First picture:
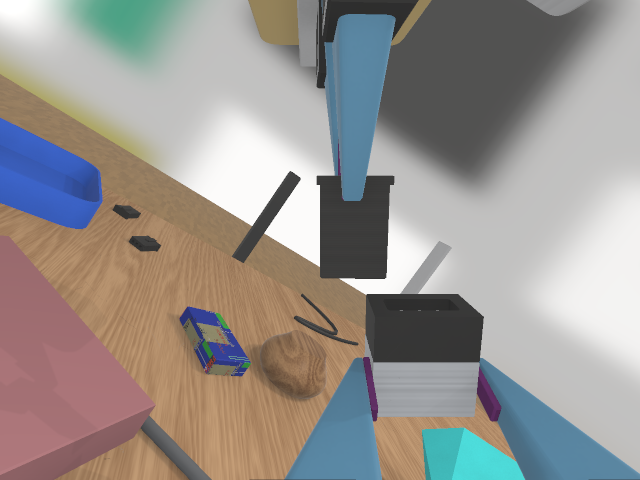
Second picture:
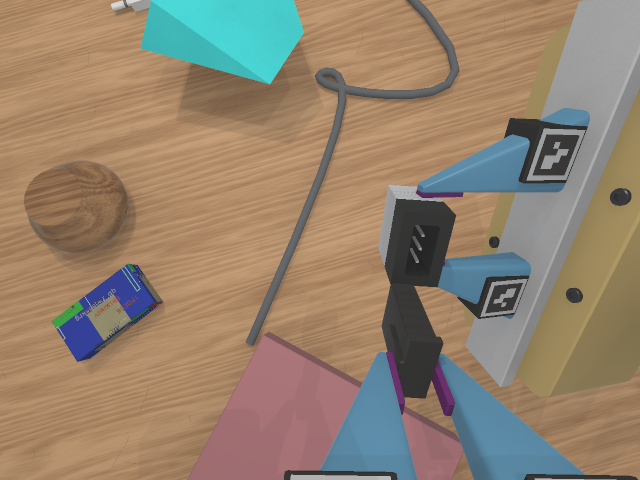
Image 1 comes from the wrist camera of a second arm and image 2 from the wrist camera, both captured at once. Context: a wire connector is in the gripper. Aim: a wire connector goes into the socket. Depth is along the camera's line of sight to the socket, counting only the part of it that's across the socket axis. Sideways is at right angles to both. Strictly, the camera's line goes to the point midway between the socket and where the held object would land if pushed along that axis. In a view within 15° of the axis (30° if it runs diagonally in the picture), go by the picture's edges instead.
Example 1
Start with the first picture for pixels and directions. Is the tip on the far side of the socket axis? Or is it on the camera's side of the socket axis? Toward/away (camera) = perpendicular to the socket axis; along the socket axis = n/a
far side
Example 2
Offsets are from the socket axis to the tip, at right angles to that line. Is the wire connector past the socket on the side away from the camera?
Yes
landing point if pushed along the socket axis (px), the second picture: [393, 295]
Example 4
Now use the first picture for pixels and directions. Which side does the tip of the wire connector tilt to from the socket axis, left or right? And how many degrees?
0°
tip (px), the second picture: [397, 306]
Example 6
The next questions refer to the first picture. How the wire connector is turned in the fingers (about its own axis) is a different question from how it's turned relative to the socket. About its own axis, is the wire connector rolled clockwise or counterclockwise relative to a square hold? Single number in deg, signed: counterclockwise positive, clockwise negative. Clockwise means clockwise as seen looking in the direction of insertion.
-4
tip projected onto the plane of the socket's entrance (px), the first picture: [352, 296]
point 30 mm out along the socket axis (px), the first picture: [427, 171]
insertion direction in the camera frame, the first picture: [0.00, 0.98, 0.19]
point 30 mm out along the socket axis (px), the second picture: [460, 321]
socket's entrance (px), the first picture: [420, 304]
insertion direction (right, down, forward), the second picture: [0.00, -0.44, 0.90]
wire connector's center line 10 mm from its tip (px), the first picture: [353, 234]
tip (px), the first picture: [352, 274]
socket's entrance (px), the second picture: [421, 251]
